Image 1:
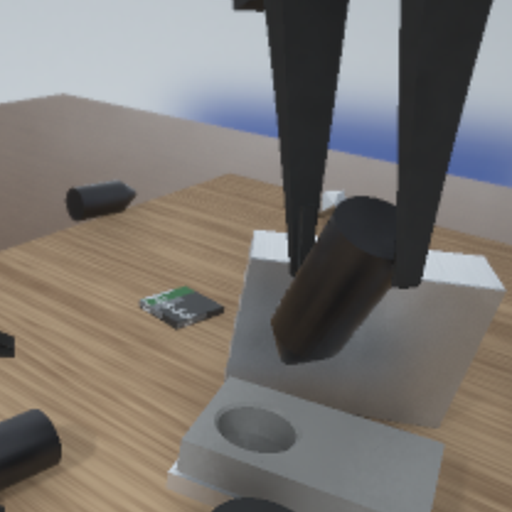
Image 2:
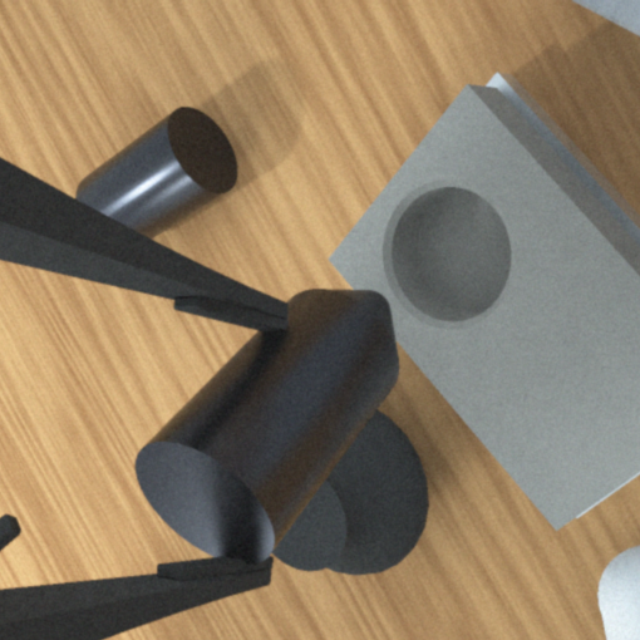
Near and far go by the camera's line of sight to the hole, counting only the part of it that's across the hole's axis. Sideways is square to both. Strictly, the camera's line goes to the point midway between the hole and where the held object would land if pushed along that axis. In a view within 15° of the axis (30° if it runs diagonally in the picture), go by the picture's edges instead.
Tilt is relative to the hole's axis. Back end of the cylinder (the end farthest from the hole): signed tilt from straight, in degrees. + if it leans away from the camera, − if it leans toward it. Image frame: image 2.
6°
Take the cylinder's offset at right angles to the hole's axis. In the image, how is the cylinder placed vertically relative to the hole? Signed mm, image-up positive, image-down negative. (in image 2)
-6.1 mm
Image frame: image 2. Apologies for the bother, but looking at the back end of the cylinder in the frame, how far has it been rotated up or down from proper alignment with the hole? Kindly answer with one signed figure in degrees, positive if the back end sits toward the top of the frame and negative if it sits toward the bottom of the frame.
-21°
